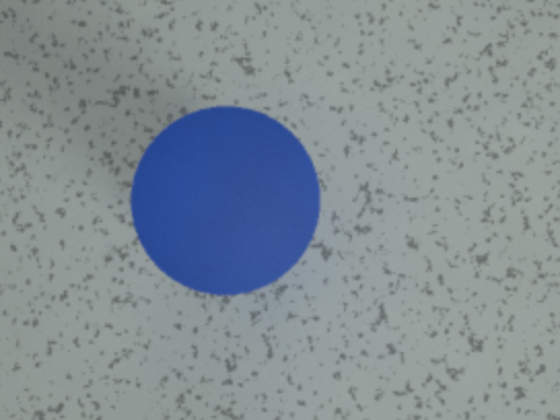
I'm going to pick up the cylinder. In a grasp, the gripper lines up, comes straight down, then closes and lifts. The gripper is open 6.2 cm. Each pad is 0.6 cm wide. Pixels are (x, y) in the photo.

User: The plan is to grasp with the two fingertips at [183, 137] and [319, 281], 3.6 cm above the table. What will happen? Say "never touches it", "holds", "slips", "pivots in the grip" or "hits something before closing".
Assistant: holds
